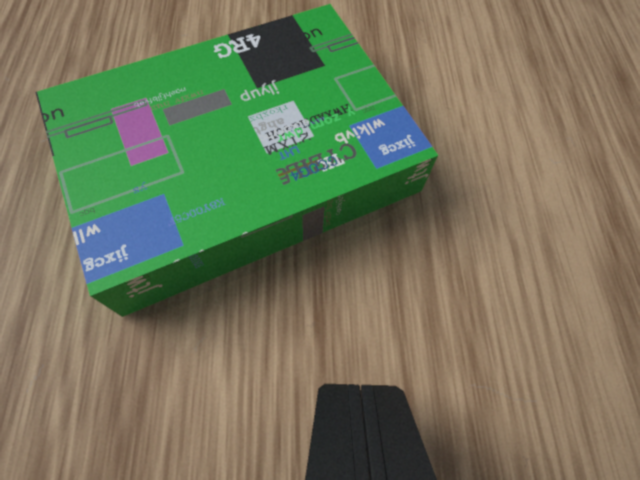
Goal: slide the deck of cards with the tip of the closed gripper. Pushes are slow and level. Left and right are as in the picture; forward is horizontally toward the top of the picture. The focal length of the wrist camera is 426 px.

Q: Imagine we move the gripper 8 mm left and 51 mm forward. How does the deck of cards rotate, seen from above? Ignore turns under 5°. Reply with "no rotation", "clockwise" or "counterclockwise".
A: counterclockwise

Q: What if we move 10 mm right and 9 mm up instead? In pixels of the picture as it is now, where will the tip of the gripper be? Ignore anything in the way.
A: (421, 386)

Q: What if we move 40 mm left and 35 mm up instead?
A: (59, 362)
